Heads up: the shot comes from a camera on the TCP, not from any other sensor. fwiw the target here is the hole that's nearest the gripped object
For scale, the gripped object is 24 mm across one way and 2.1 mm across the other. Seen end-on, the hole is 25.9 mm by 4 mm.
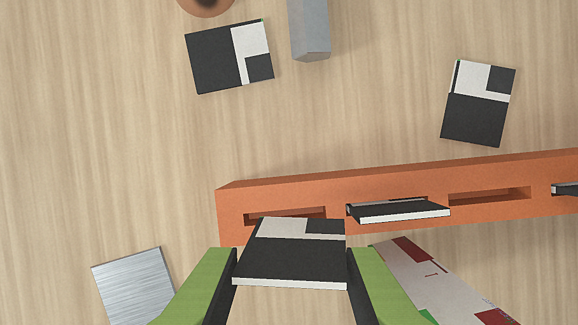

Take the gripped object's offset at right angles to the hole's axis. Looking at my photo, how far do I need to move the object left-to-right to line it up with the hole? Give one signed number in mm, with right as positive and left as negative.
-5.1 mm
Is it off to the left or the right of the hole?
right
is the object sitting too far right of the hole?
yes
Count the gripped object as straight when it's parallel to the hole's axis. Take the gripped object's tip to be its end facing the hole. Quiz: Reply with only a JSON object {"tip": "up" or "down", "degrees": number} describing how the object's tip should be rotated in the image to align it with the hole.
{"tip": "down", "degrees": 13}
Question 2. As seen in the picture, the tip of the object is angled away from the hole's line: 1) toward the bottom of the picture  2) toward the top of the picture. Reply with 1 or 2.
2
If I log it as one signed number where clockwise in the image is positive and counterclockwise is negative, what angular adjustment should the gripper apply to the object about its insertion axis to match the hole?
-6°
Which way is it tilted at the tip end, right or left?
right
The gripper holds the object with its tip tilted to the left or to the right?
The tip is tilted to the right.
